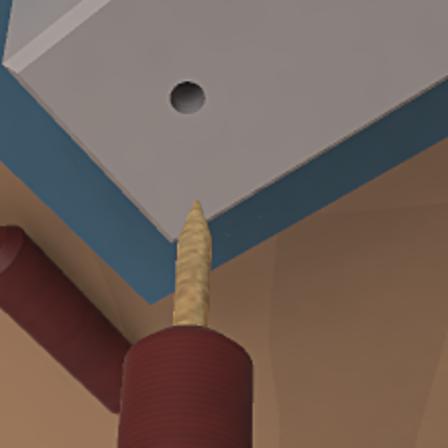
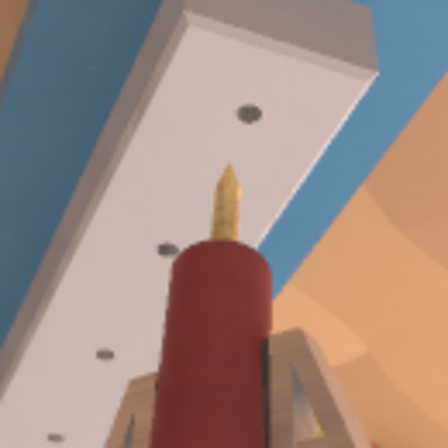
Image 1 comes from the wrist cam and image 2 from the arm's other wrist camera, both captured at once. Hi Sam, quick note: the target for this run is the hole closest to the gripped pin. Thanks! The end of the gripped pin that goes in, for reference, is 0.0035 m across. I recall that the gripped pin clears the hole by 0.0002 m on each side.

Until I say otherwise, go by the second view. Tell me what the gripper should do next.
Swing the gripped pin's rear end 8° to the far side, pivoting on its leading end. Shift the gripped pin 3 mm right and 3 mm to the far side. Then slide it straight in.
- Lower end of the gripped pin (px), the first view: (196, 201)
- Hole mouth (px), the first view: (187, 98)
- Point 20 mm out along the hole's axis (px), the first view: (188, 222)
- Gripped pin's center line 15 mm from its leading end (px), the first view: (191, 318)
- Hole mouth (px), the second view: (249, 114)
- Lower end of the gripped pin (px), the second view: (229, 165)
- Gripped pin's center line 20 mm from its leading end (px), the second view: (221, 270)
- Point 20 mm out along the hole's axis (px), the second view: (248, 220)
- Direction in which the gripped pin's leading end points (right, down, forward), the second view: [0.06, -0.59, 0.80]
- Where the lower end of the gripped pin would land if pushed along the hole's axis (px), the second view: (231, 101)
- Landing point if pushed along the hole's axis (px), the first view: (196, 127)
